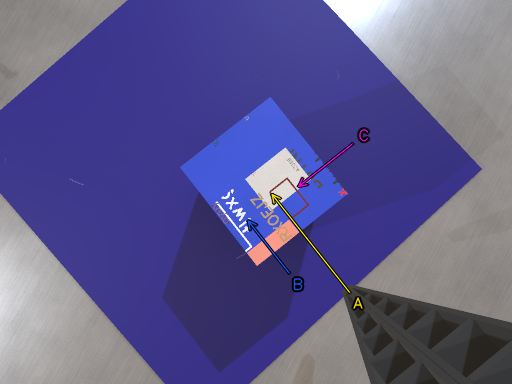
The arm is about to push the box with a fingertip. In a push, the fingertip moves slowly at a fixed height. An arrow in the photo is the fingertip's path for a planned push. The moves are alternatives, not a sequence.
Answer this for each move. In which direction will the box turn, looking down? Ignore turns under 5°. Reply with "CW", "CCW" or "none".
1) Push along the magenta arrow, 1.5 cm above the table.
CW
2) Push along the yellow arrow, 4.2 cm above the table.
none
